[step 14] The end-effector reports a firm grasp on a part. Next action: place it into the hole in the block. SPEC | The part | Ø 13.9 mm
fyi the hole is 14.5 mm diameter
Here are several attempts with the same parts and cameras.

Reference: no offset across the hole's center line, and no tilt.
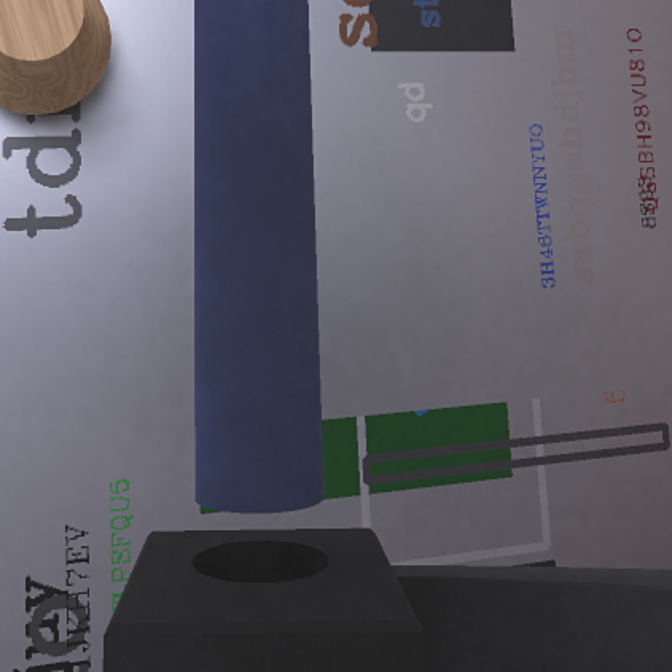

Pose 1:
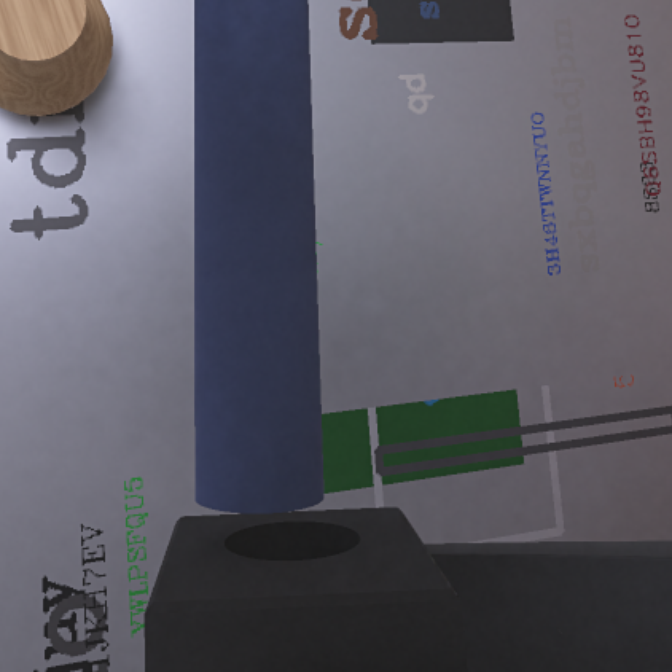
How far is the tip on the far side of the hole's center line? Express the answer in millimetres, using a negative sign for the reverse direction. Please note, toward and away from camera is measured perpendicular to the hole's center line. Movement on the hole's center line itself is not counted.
-0.2

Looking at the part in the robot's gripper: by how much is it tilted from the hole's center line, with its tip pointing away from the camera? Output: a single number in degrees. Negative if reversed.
0.1

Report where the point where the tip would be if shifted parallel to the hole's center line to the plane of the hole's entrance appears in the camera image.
(261, 541)

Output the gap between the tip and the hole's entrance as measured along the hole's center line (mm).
4.4

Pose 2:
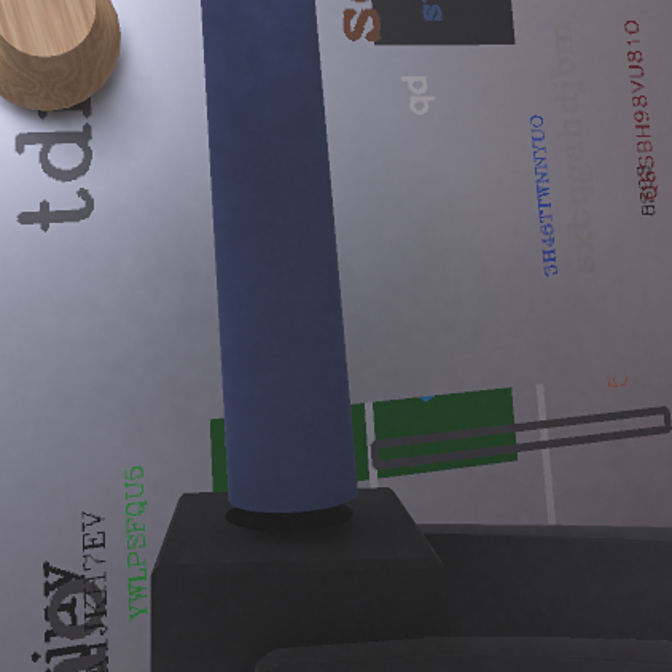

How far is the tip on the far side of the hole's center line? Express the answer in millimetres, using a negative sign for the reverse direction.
-5.3

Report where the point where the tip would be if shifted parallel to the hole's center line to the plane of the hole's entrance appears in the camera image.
(294, 526)

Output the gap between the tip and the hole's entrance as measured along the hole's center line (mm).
3.1

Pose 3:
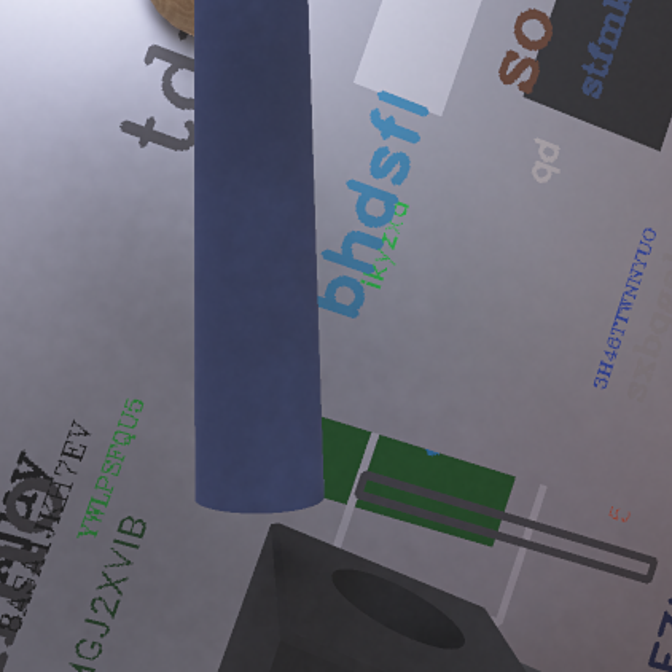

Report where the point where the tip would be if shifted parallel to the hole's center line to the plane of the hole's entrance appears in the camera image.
(243, 540)

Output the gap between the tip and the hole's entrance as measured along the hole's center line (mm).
4.6

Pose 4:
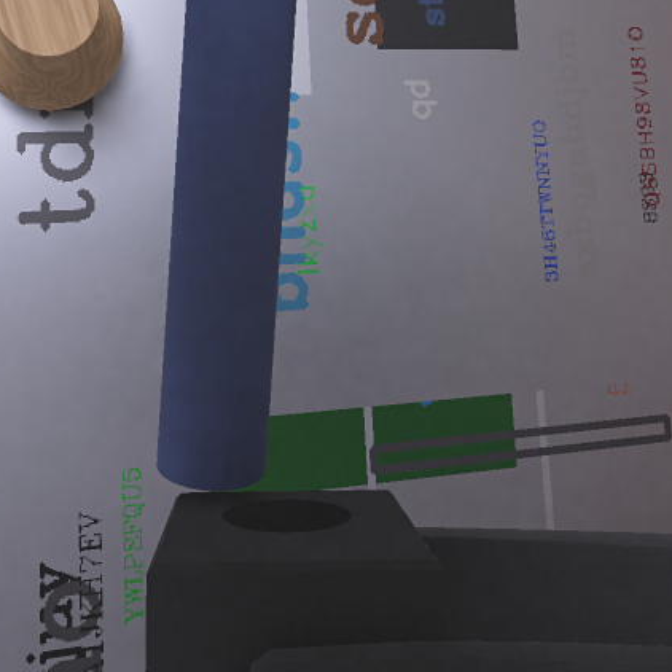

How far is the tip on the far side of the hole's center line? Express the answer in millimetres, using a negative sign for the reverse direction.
12.2

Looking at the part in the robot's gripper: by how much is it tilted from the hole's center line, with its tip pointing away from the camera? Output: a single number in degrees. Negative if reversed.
13.7

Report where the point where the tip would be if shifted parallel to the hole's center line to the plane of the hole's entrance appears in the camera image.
(211, 491)

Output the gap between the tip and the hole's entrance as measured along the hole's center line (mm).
3.1

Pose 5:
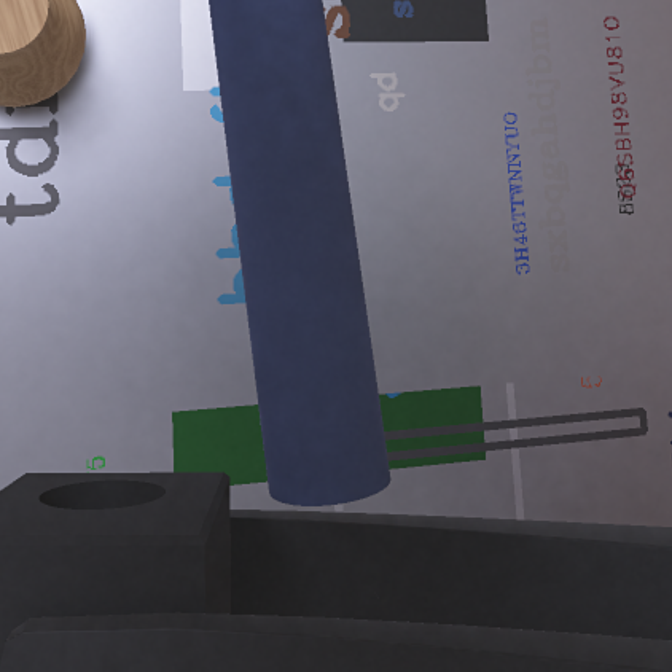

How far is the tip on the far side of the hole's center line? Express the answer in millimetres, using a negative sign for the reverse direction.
-3.3

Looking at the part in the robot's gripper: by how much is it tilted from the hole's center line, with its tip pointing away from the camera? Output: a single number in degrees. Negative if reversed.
4.2

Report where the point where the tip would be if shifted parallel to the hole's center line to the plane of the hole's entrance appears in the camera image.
(330, 494)

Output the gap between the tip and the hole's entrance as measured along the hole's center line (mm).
1.1
